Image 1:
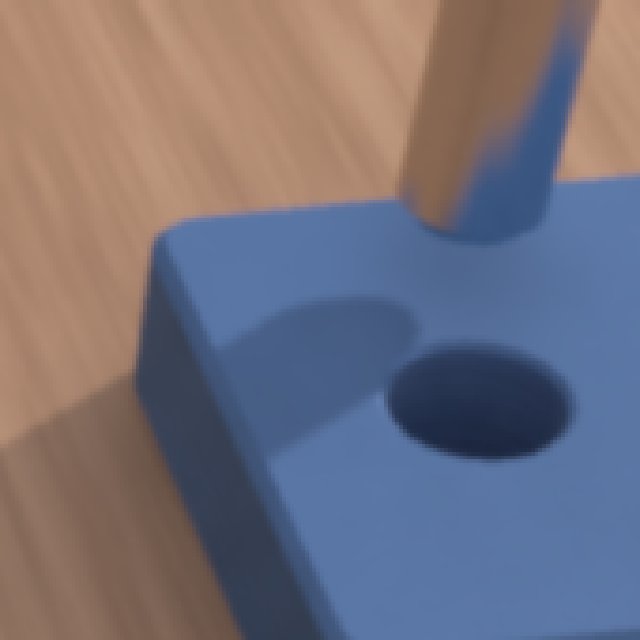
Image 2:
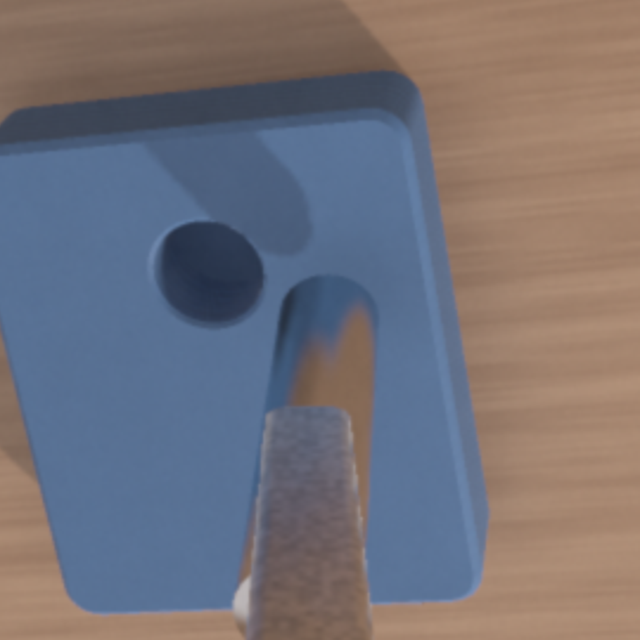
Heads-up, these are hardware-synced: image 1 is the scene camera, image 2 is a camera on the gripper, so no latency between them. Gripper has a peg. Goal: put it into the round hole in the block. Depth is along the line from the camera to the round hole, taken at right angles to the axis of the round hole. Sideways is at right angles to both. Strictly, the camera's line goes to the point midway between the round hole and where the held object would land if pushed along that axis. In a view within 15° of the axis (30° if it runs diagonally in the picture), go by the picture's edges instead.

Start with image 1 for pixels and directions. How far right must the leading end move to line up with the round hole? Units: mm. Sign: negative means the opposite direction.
2.7
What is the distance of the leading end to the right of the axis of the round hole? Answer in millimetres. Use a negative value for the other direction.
-2.7
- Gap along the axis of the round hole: 4.1 mm
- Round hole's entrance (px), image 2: (207, 274)
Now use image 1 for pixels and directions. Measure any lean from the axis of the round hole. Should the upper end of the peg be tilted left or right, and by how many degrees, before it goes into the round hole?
Left, 3 degrees
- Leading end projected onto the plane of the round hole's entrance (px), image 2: (336, 288)
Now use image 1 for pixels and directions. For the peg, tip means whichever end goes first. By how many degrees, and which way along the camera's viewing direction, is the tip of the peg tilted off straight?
7° toward the camera
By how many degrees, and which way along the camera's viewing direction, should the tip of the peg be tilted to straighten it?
7° away from the camera
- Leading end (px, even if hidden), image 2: (329, 310)
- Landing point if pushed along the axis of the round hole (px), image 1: (455, 274)
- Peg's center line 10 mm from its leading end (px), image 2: (323, 374)
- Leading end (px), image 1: (466, 217)
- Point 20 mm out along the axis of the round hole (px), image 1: (534, 112)
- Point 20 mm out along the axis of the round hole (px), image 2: (152, 384)
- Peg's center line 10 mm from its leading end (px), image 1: (503, 67)
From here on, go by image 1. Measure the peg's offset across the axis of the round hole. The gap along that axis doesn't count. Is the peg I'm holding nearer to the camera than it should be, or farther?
It's farther than it should be.
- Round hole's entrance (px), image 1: (477, 399)
